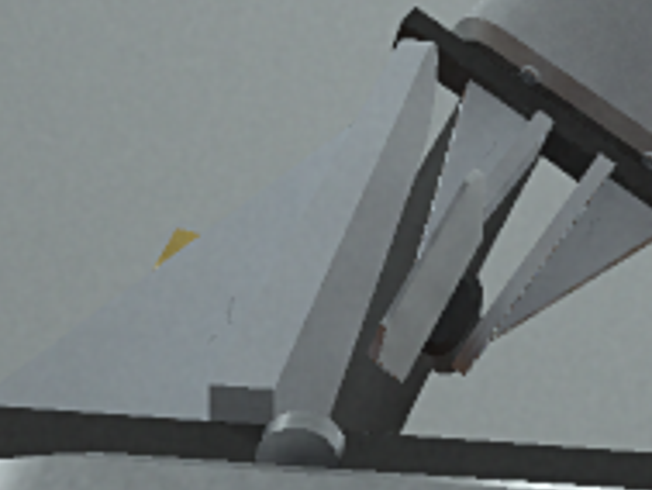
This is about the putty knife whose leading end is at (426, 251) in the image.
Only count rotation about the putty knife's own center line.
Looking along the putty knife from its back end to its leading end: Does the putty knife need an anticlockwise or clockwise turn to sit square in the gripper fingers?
Anticlockwise
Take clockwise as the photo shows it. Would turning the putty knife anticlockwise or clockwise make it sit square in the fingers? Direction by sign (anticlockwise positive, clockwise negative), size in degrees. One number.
-7
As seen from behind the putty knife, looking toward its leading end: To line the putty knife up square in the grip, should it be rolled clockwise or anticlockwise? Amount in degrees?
7 deg anticlockwise
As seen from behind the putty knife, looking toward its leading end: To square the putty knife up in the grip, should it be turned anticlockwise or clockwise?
Anticlockwise
